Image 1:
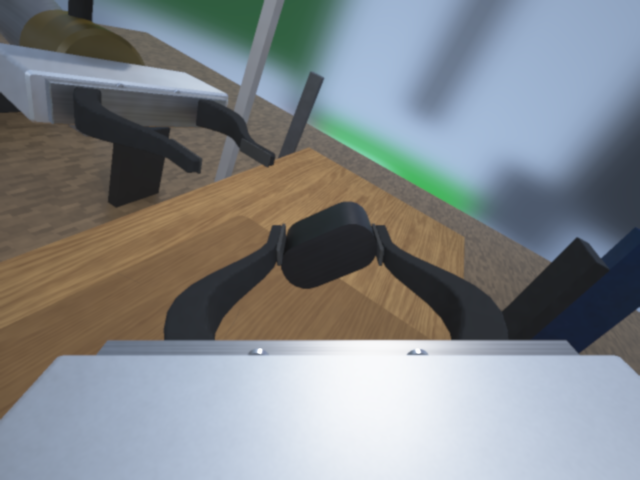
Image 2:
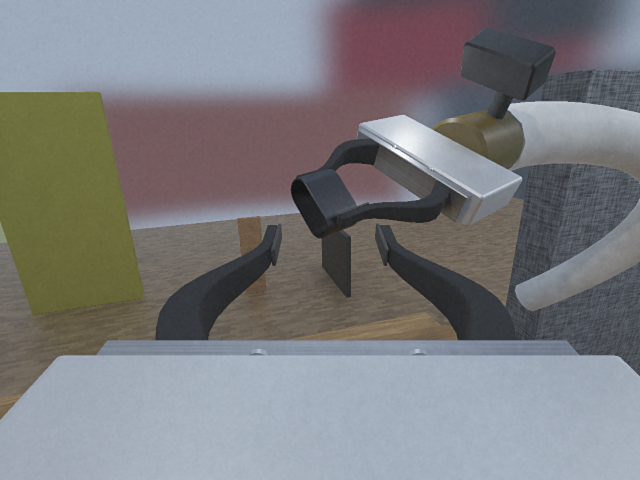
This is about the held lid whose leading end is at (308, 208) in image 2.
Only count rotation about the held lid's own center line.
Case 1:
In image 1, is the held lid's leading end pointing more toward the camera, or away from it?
Away

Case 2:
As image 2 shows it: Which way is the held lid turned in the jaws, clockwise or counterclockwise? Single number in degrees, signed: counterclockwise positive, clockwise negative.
-26

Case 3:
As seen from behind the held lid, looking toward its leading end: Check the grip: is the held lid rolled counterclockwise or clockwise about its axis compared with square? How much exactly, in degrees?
Counterclockwise, 26 degrees
